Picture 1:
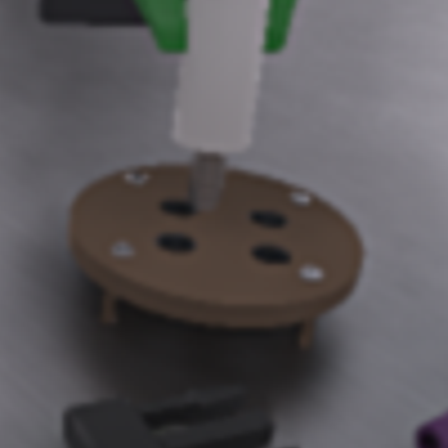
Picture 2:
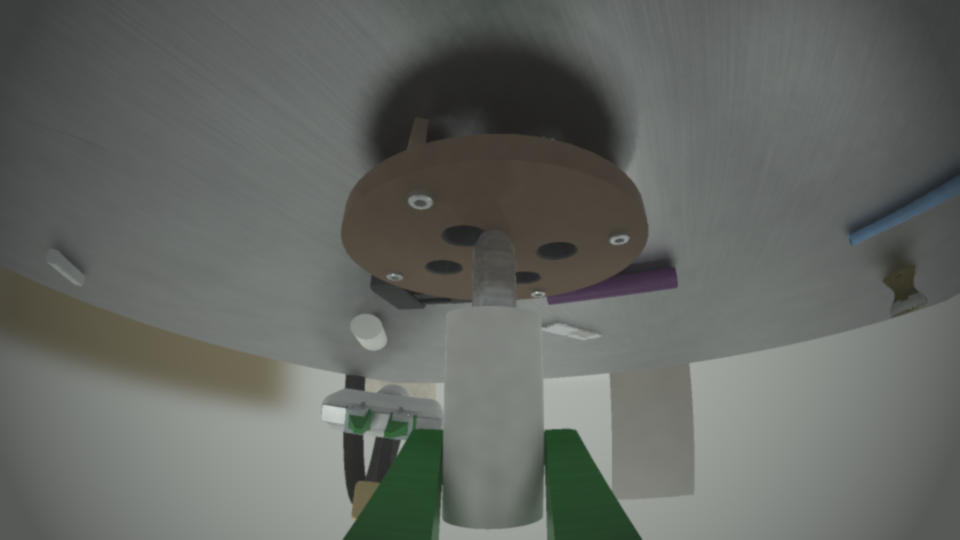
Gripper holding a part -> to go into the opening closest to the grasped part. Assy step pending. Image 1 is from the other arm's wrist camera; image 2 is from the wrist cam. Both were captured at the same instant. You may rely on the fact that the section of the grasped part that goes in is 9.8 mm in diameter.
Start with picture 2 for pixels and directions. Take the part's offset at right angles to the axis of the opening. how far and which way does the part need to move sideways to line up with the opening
7.0 mm left
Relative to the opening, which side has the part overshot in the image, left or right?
Right
